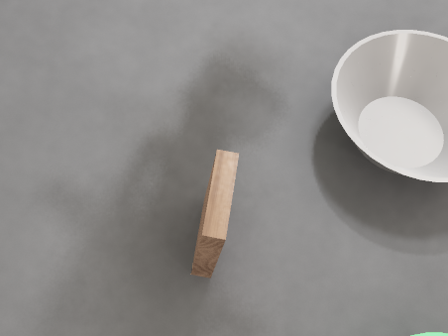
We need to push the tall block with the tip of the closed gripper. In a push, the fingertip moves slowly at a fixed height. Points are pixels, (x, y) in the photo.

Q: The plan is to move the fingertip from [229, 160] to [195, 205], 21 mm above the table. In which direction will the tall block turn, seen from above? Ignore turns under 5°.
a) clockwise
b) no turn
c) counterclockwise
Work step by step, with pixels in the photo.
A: In the photo, it goes mostly down.
The center of mass is at [213, 217]. Projected to the push's height, it's at [211, 225].
The push's line passes left of the center of mass.
Pushing down, left of the center of mass, turns it counterclockwise.
Answer: c
